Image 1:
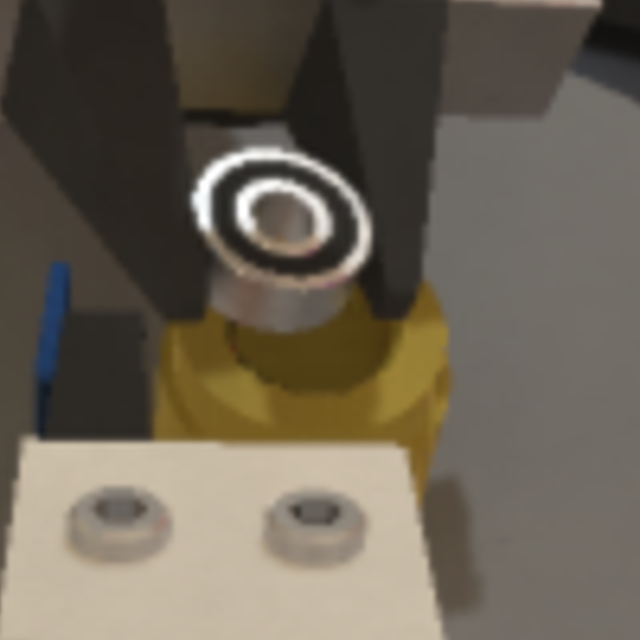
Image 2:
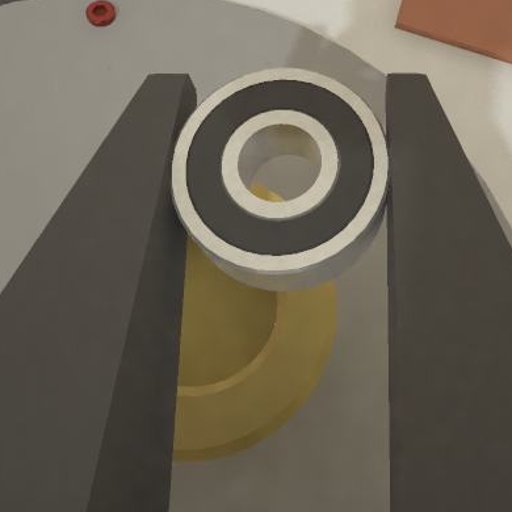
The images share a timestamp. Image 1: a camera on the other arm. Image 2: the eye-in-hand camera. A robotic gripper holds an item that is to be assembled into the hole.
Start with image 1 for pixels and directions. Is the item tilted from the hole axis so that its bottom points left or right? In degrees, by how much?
9° left
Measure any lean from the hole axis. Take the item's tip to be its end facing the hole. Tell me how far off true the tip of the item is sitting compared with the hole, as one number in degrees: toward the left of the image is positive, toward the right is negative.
9°
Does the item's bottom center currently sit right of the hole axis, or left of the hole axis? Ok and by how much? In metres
0.007 m left
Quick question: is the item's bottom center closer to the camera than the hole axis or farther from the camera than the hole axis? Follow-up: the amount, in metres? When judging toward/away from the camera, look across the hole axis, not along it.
0.012 m closer
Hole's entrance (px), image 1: (312, 323)
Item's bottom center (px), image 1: (266, 260)
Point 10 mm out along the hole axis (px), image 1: (320, 276)
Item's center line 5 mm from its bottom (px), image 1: (276, 234)
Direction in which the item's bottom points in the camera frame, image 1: [-0.23, 0.56, 0.80]
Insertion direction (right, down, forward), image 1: [-0.07, 0.57, 0.82]
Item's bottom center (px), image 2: (287, 189)
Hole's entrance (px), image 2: (198, 298)
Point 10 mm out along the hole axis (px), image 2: (193, 286)
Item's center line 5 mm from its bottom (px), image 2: (283, 173)
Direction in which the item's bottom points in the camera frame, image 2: [0.03, 0.45, 0.89]
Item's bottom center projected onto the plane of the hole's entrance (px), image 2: (277, 241)
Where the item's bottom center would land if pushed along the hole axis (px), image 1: (250, 381)
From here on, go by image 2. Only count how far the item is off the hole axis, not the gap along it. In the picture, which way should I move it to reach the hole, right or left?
left
